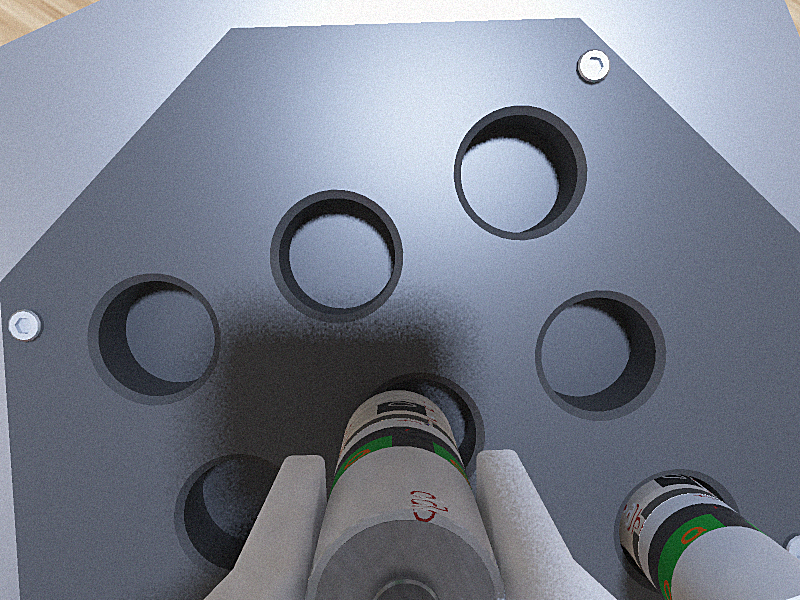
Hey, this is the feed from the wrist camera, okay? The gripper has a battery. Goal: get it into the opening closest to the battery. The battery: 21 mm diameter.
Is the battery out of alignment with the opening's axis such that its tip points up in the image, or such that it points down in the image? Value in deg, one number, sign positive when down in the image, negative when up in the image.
0

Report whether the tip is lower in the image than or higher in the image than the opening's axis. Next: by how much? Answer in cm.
0.0 cm
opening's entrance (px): x=419, y=437
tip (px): x=398, y=444
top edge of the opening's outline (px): x=419, y=380
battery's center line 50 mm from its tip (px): x=402, y=539
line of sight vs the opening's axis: 14°
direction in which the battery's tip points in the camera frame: [-0.01, -0.06, 1.00]
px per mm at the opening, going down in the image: 4.9
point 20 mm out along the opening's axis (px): x=423, y=464

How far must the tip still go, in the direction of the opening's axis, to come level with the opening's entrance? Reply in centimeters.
Can't tell exactly when looking along the axis: about 0 to 1.6 cm. A look from the side would help.
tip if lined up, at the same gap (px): x=420, y=445
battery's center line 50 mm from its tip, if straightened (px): x=402, y=540
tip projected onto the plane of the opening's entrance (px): x=398, y=435
